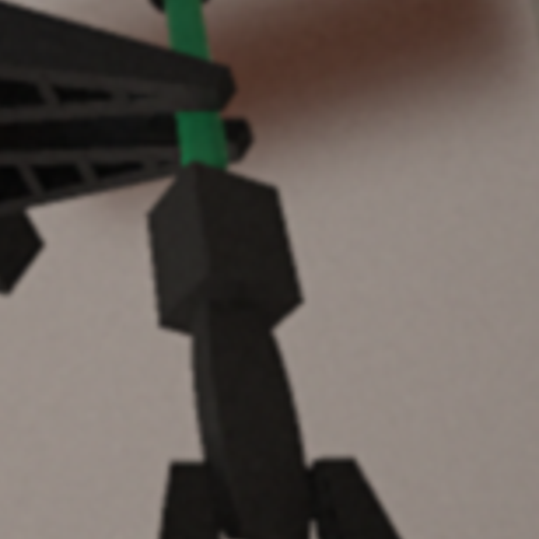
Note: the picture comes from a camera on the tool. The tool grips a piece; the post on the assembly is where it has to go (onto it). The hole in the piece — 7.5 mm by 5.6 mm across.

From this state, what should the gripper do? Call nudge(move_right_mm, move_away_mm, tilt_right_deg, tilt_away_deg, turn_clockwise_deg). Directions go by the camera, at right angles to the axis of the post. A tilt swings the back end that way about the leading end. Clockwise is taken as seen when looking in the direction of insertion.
nudge(0.0, -0.1, -1, -6, -43)
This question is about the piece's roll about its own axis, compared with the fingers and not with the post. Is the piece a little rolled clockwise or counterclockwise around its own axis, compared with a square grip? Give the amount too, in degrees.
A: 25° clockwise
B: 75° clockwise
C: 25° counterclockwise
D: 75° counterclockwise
A
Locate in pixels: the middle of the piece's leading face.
[210, 201]
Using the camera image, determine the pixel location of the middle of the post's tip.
[206, 173]
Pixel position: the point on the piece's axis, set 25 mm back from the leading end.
[233, 333]
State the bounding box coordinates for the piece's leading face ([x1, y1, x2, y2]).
[143, 157, 281, 241]
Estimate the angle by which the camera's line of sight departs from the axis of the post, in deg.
41
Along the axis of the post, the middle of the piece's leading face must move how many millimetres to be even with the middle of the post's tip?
6 mm
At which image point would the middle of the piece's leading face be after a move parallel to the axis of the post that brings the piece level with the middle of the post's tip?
[207, 174]
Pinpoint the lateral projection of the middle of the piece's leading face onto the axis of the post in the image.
[210, 200]
